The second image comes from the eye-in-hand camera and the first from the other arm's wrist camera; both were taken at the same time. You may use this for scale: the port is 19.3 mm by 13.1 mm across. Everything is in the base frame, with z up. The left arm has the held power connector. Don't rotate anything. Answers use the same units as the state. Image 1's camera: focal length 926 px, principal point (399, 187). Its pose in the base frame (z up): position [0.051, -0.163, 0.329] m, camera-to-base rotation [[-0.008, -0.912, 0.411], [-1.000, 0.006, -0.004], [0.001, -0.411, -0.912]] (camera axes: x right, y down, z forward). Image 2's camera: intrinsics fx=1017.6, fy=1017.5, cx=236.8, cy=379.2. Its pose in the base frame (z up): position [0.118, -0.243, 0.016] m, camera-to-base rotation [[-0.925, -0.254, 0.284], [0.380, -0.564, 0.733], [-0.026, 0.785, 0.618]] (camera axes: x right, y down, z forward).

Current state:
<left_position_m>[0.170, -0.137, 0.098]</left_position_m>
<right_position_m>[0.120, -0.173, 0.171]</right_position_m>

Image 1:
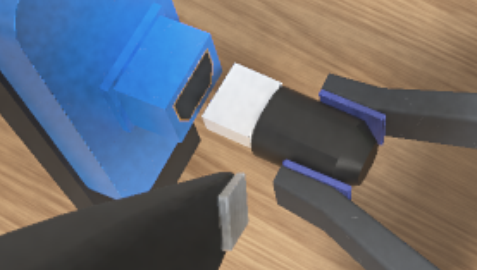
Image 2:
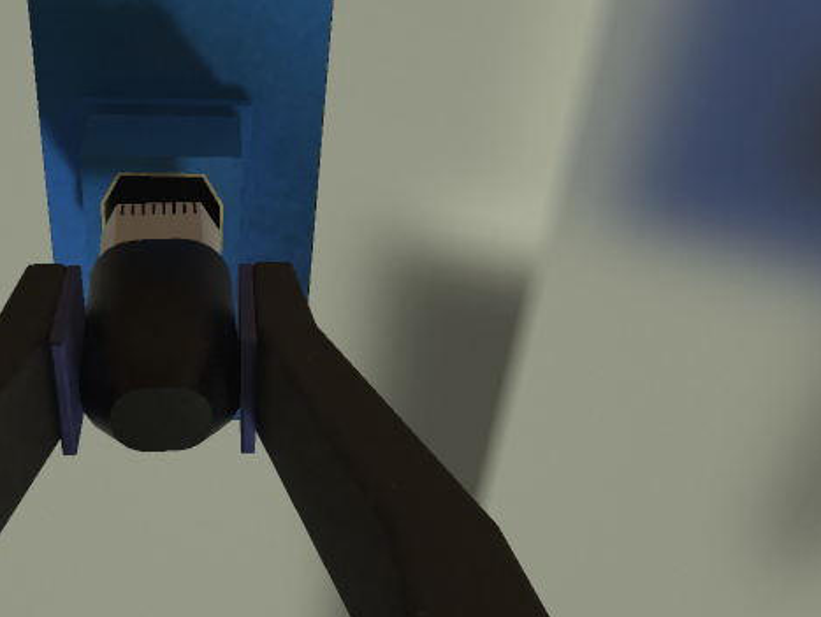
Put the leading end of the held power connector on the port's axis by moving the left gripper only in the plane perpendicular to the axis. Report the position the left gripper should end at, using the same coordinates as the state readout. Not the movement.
[0.170, -0.137, 0.098]
